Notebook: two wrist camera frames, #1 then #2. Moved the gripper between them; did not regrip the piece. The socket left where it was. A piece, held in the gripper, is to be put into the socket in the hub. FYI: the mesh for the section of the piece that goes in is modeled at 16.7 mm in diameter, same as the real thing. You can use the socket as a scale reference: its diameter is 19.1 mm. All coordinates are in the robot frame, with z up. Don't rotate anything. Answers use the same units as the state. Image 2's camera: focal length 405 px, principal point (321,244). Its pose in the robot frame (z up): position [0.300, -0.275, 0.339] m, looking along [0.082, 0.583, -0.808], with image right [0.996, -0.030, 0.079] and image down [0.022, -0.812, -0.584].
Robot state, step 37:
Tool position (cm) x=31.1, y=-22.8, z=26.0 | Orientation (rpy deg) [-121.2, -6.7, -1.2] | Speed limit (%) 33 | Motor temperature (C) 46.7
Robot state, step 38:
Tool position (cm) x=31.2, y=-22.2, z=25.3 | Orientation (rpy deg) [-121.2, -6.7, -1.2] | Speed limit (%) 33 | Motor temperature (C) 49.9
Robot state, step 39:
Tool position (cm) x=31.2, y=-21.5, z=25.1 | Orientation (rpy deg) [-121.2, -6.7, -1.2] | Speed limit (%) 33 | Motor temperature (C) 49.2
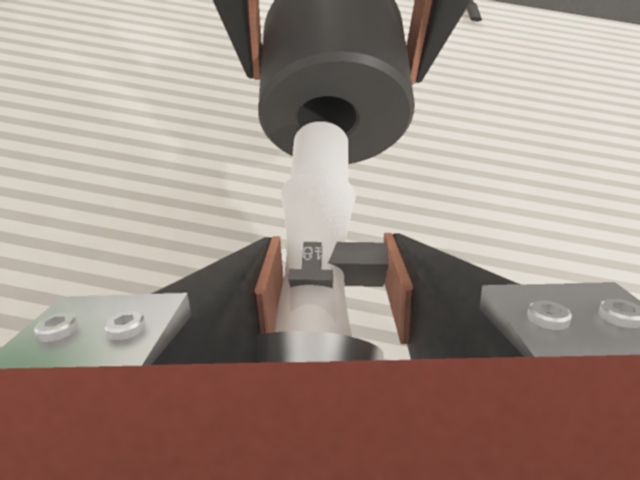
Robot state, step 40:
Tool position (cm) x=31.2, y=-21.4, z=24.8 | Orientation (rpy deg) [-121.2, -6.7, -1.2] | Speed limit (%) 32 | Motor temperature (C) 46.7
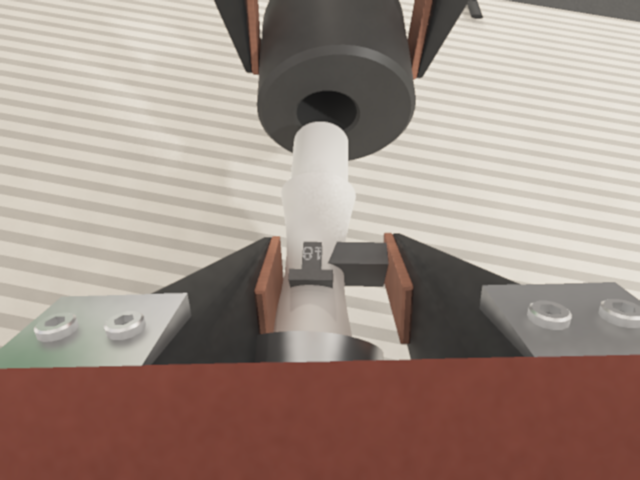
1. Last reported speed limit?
32%
